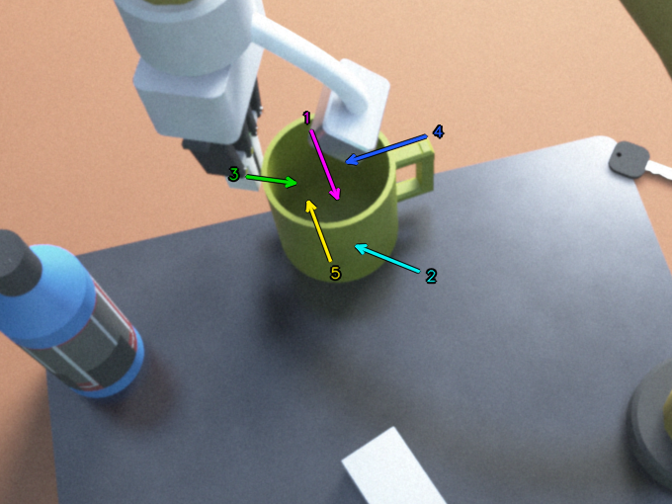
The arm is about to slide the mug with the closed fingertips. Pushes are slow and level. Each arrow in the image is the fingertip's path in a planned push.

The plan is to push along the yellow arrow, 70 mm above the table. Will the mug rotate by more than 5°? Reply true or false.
true
